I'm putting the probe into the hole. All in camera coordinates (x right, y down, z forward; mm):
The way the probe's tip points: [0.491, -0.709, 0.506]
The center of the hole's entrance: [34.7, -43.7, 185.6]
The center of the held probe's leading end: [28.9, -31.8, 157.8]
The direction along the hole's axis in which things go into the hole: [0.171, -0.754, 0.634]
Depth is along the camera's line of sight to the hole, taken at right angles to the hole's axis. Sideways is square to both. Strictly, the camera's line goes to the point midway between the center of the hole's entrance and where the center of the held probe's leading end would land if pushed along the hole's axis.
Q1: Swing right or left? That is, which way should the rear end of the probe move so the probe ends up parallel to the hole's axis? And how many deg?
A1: 20° right
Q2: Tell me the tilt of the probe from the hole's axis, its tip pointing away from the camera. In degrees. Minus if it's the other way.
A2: -3
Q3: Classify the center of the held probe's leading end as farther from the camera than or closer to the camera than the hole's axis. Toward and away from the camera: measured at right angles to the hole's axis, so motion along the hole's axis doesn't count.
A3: closer
